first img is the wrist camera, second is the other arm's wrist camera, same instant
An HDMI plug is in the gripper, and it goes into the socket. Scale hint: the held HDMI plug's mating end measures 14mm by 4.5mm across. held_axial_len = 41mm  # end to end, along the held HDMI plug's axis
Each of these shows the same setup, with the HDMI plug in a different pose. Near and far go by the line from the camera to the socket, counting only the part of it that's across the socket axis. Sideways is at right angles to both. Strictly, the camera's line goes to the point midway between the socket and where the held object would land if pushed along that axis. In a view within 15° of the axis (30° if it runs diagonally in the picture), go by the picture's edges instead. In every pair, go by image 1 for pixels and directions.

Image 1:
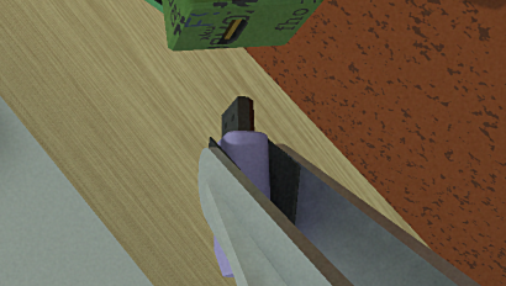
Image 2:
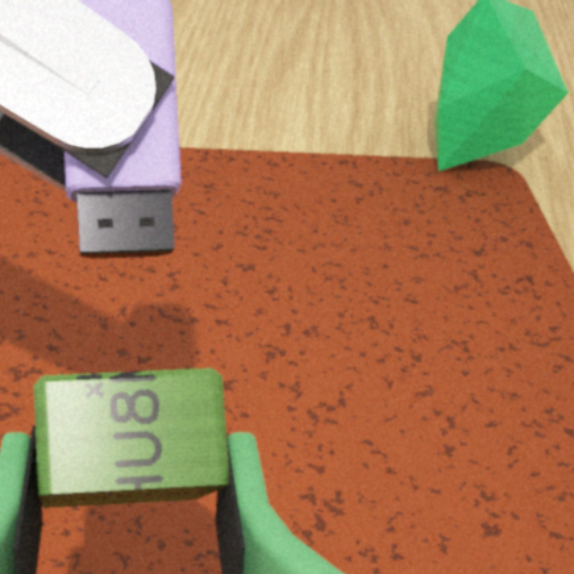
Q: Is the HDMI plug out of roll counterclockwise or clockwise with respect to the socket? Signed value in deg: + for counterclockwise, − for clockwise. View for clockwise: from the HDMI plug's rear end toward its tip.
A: 0.0
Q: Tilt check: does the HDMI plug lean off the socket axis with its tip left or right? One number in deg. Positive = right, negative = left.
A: +6.5
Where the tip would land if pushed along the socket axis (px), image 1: (226, 32)

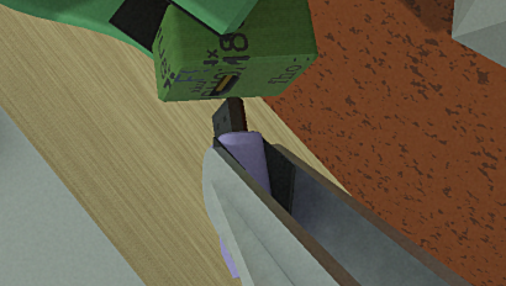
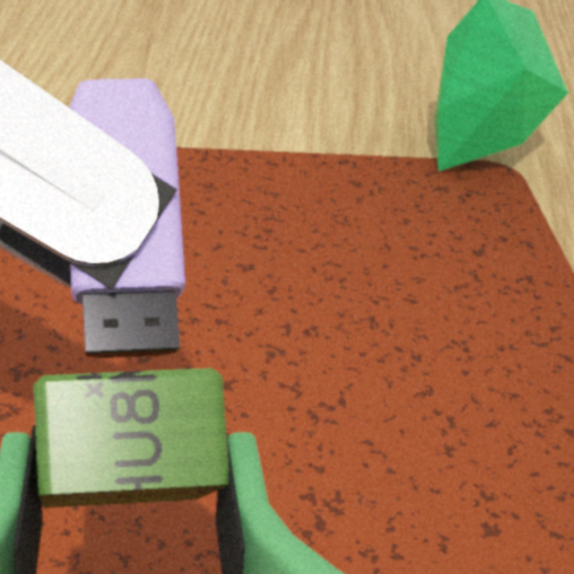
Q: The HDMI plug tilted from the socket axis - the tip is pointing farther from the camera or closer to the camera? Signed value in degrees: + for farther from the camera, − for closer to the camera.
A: 0.0
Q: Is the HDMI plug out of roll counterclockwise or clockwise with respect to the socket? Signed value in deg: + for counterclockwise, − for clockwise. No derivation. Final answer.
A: 0.0
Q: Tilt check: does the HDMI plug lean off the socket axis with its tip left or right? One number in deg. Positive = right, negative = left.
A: 0.0
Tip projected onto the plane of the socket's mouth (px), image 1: (224, 85)

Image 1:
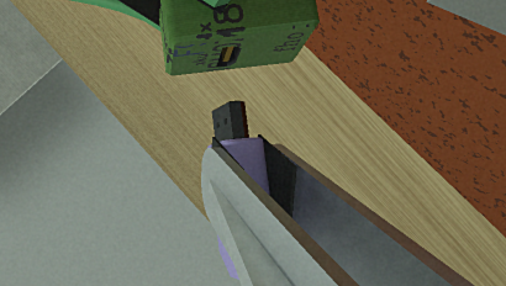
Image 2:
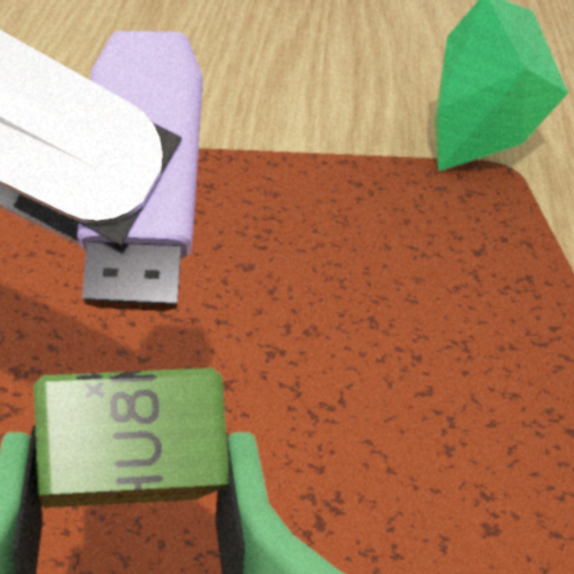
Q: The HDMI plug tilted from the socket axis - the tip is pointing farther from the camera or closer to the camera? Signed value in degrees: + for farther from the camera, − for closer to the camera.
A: -7.6
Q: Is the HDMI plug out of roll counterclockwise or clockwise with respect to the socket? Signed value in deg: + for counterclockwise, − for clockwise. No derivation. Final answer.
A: -9.0
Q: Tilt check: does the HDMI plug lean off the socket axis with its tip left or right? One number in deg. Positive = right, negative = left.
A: +1.0
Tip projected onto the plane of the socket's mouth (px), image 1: (221, 57)

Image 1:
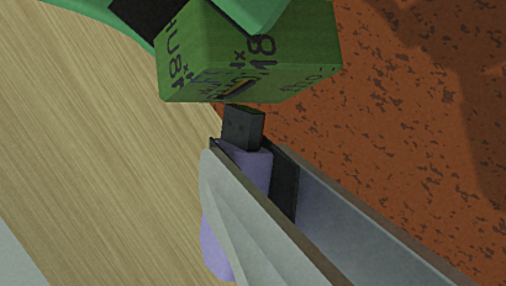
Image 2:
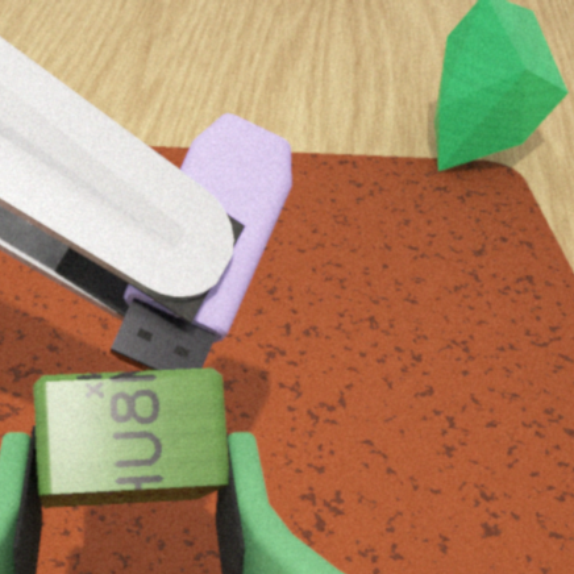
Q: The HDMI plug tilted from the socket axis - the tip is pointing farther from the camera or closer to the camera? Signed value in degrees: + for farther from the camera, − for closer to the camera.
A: -23.2
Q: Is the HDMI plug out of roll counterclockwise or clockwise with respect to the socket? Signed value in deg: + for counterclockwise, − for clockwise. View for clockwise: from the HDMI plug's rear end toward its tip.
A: +1.9
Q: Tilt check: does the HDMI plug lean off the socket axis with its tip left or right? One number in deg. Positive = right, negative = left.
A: +14.2
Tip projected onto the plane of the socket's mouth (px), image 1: (244, 94)

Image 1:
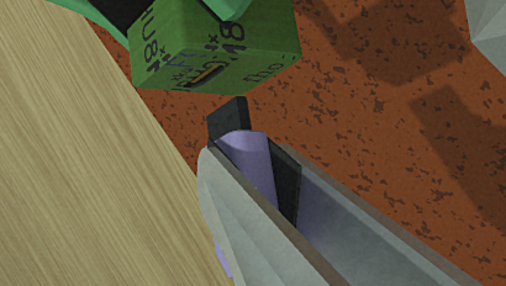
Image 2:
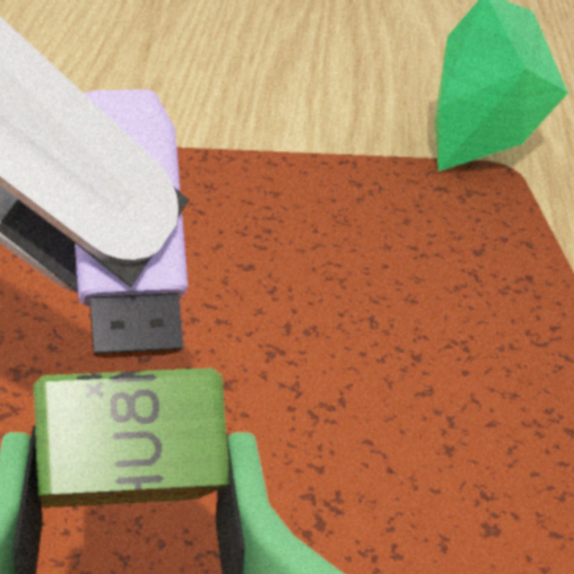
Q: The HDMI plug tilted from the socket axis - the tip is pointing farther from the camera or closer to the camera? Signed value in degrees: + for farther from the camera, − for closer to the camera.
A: +1.3
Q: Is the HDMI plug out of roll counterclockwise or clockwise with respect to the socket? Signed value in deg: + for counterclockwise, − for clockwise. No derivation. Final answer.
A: +2.1
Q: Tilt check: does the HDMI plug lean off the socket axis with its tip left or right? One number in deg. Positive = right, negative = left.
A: +0.2
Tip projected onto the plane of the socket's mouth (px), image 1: (224, 81)

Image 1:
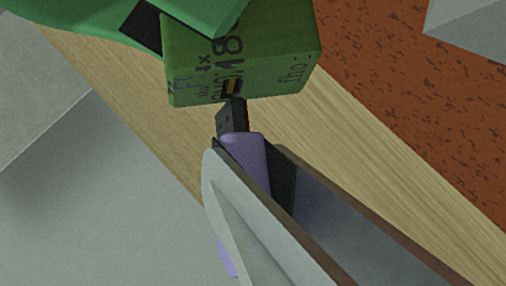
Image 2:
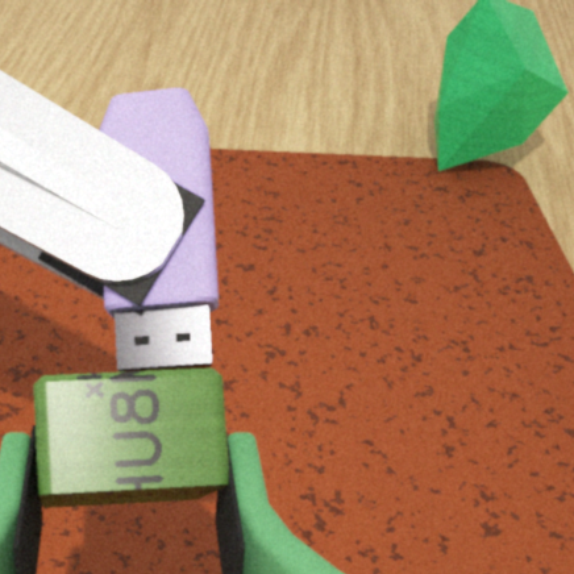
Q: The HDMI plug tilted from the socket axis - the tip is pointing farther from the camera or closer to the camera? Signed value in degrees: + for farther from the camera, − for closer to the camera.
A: 0.0
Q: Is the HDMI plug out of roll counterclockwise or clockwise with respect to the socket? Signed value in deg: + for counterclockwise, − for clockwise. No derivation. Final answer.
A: -12.0
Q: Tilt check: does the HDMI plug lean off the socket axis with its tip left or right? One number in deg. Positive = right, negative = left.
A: +2.2
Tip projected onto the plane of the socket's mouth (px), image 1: (229, 95)
